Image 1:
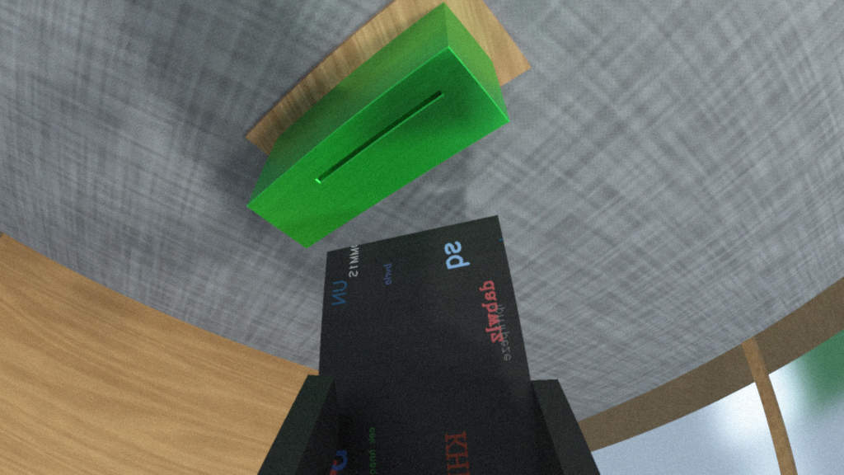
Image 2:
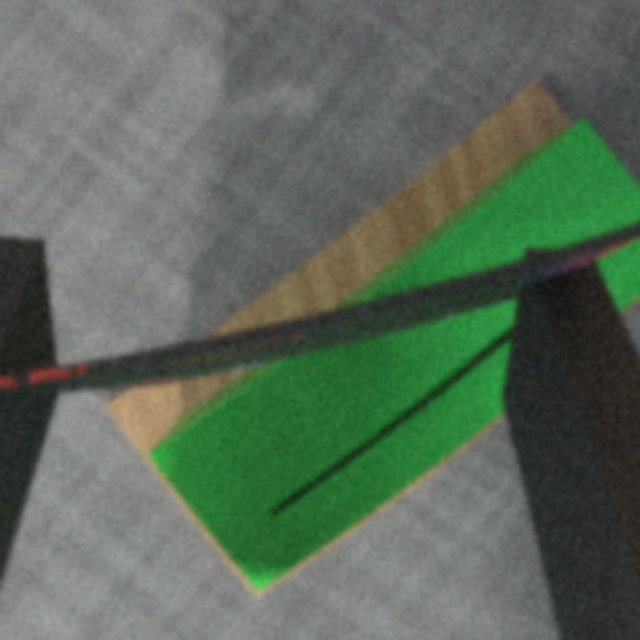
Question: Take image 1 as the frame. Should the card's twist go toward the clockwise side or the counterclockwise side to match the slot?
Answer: counterclockwise

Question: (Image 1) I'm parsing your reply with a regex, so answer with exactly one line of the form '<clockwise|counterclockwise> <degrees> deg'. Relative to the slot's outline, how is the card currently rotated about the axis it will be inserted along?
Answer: clockwise 24 deg

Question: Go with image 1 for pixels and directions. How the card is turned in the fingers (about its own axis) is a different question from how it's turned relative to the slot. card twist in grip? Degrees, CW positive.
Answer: -14°

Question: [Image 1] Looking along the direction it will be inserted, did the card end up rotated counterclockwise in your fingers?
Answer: Yes

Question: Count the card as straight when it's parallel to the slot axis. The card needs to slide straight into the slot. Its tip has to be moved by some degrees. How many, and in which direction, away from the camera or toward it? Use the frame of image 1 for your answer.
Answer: 4 degrees, away from the camera.

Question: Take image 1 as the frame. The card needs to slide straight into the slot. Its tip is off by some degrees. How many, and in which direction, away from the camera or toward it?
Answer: 4 degrees, toward the camera.

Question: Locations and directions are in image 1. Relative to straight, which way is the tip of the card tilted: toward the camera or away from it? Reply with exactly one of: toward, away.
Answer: toward

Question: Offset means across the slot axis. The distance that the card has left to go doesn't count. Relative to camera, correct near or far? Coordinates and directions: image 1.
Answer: Near

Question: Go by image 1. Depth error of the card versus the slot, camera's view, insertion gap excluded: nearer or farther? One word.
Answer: farther

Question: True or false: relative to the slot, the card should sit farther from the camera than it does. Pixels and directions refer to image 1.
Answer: False

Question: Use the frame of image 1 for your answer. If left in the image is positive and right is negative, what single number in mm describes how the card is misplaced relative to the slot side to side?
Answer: -14 mm

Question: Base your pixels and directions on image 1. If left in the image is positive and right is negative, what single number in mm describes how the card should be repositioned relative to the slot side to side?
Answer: +14 mm

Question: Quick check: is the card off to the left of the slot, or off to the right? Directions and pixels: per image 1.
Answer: It's off to the right.

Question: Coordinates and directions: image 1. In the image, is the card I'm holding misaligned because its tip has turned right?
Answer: No

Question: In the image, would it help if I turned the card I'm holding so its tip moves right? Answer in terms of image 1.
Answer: Yes
